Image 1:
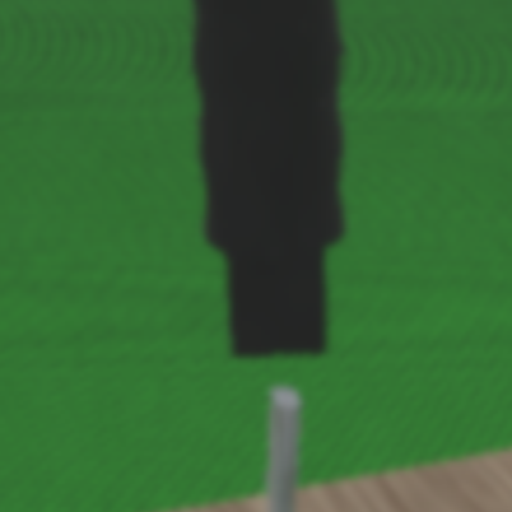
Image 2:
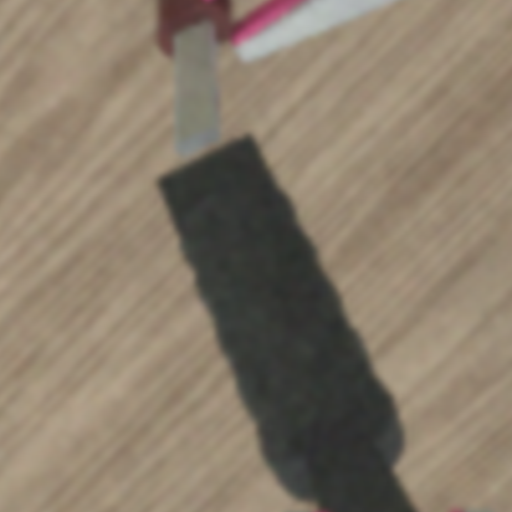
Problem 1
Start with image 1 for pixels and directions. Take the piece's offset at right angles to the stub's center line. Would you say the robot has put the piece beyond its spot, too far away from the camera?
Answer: No

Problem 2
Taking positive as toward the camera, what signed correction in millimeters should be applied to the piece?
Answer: -2 mm

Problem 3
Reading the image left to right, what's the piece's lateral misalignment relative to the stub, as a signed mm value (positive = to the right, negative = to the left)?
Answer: -1 mm

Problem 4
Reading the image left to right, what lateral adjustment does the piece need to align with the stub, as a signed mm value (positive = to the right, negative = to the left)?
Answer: +1 mm

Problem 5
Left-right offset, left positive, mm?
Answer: 1 mm

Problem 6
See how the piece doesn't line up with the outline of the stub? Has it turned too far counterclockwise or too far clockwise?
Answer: clockwise

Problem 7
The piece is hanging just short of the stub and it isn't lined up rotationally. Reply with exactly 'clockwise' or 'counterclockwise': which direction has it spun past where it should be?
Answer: clockwise

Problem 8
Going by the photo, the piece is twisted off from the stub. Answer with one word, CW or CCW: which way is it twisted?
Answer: CW

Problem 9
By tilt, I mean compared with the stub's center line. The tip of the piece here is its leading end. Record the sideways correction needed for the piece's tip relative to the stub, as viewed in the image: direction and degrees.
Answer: Left, 4°

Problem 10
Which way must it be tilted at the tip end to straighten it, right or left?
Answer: left

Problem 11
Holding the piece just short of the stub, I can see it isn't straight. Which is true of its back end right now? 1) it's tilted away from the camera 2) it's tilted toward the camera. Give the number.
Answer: 2
